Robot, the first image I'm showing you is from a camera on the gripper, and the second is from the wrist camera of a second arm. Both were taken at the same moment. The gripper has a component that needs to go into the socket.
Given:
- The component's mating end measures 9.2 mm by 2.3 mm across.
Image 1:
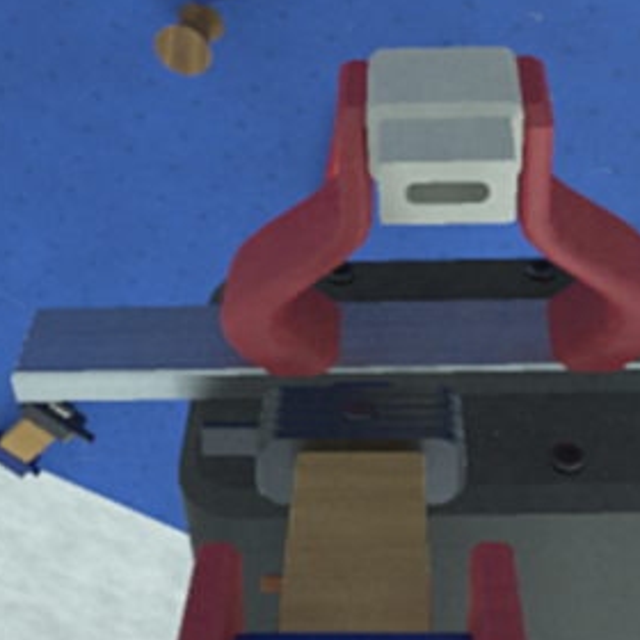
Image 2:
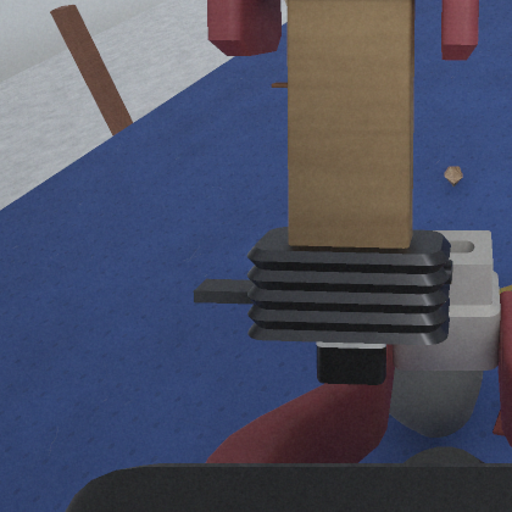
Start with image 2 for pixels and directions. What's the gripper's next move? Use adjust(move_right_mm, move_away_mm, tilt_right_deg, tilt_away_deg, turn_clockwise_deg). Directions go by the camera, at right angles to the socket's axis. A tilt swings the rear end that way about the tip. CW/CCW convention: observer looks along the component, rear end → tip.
adjust(15.1, 30.8, -3, -17, -2)
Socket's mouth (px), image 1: (447, 193)
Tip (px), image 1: (363, 388)
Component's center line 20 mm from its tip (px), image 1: (360, 475)
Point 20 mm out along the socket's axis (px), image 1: (453, 310)
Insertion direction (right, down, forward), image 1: [0.01, -0.61, 0.79]
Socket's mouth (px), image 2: (445, 246)
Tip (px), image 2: (351, 379)
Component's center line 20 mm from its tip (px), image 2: (351, 233)
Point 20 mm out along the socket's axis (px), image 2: (443, 148)
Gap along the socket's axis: 2.8 mm
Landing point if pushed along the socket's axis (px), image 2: (352, 395)
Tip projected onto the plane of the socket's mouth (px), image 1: (363, 373)

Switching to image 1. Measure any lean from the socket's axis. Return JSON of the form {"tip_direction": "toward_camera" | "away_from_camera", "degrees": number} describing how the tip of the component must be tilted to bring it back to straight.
{"tip_direction": "toward_camera", "degrees": 18}

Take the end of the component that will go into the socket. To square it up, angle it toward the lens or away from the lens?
Toward the lens

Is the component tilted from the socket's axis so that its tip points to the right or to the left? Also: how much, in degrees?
1° left

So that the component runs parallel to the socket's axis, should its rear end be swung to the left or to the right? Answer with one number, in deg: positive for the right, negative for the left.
-1

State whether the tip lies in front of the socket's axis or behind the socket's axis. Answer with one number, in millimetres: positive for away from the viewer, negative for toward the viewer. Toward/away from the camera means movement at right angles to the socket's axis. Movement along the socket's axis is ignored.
32.5
